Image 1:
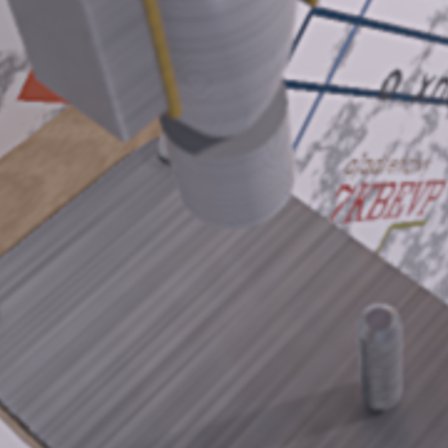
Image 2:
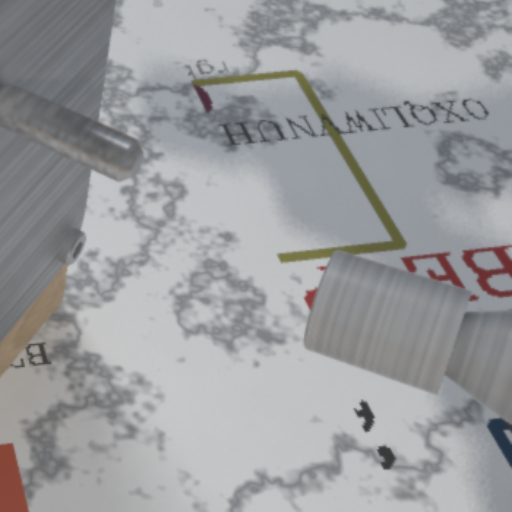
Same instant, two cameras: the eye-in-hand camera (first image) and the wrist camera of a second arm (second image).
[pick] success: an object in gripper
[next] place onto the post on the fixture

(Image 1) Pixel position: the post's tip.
[379, 319]

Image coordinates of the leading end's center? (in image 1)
[237, 178]

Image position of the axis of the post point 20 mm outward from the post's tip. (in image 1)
[376, 230]

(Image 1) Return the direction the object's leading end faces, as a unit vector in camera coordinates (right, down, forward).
[-0.06, 0.59, 0.80]

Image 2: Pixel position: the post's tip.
[137, 164]

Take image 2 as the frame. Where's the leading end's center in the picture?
[320, 298]

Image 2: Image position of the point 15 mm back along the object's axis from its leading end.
[447, 340]

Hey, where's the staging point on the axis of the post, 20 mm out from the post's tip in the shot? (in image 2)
[292, 235]

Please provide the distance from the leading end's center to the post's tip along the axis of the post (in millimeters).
24.4

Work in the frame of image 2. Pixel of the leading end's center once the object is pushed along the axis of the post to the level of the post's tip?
[146, 216]

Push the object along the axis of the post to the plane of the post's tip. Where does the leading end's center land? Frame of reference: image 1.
[257, 290]

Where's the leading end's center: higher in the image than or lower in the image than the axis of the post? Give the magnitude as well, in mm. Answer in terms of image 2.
5.5 mm lower

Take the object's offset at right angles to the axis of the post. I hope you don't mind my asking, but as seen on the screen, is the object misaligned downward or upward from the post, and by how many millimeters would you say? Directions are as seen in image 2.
Downward, 5.5 mm

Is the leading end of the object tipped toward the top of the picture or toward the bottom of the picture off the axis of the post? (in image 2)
Down

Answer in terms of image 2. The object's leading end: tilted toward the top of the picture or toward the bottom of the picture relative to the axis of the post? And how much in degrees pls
8 deg down

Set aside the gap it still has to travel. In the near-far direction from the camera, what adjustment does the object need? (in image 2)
Move it nearer the camera.

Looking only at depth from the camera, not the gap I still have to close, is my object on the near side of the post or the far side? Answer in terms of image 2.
It's on the far side.
